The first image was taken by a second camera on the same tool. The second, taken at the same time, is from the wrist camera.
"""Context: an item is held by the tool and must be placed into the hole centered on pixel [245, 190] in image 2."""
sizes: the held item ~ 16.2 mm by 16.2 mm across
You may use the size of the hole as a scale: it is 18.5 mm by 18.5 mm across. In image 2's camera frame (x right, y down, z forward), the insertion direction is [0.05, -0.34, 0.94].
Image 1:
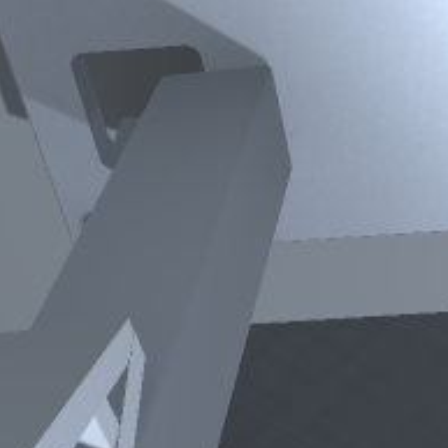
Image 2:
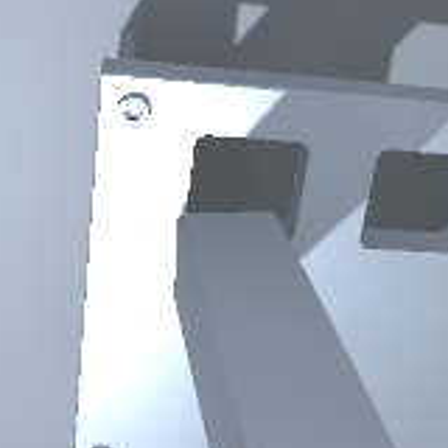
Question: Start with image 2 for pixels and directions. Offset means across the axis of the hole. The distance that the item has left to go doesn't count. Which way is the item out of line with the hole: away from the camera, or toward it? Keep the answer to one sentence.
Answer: It is out of line away from the camera.

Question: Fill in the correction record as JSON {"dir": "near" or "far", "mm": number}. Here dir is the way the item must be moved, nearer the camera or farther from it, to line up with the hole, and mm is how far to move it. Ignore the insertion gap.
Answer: {"dir": "near", "mm": 10.5}

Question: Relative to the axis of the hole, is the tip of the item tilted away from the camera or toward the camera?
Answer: away

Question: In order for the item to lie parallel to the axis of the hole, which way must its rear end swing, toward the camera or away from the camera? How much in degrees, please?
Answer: 2° away

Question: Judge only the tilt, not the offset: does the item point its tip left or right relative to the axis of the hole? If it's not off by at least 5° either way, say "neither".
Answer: left

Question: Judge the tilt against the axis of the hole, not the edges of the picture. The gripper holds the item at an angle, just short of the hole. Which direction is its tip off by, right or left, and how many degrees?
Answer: Left, 7 degrees

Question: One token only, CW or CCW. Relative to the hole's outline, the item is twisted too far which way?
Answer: CCW

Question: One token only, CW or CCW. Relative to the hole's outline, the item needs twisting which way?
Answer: CW
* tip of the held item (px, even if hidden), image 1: [228, 123]
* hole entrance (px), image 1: [148, 110]
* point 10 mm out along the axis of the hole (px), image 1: [139, 147]
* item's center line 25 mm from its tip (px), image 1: [196, 208]
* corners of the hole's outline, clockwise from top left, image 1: [67, 54], [198, 44], [223, 162], [103, 170]
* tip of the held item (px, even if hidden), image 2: [223, 254]
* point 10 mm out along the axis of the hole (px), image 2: [251, 221]
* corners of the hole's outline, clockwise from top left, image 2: [195, 133], [311, 143], [292, 244], [182, 236]
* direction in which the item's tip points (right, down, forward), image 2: [-0.06, -0.29, 0.96]
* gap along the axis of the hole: 1.3 mm
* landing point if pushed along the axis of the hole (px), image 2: [223, 250]
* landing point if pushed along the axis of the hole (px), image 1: [229, 118]

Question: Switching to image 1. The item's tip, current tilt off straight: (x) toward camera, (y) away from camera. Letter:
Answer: y
